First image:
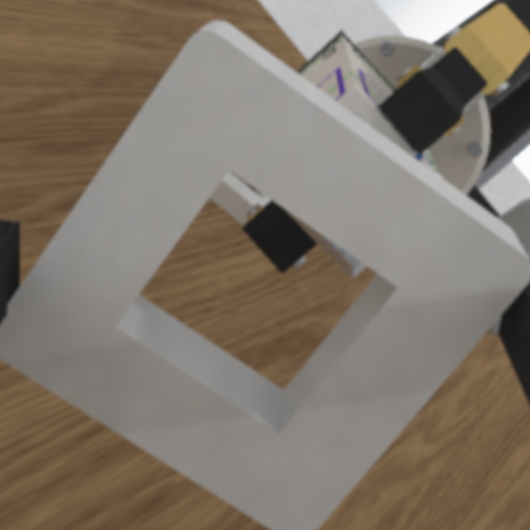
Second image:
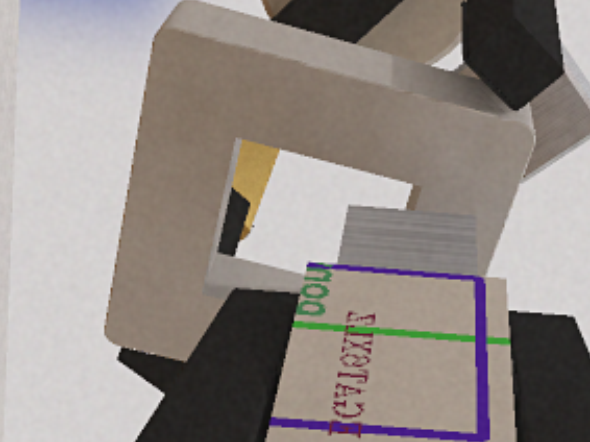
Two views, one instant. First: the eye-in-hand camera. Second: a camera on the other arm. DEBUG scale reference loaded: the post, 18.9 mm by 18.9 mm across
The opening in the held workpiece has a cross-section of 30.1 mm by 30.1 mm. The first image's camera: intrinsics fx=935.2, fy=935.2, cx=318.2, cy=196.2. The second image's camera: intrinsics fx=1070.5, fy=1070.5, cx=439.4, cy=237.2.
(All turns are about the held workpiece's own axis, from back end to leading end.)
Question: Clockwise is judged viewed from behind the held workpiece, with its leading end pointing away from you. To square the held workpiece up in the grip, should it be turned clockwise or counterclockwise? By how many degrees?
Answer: 31° counterclockwise

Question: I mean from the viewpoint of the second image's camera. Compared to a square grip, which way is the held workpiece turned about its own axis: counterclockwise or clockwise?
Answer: Counterclockwise

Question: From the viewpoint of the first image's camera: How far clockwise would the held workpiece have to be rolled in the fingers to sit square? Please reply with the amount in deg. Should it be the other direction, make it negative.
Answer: -31

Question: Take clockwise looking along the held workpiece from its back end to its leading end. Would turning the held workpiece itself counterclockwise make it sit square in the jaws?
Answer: Yes
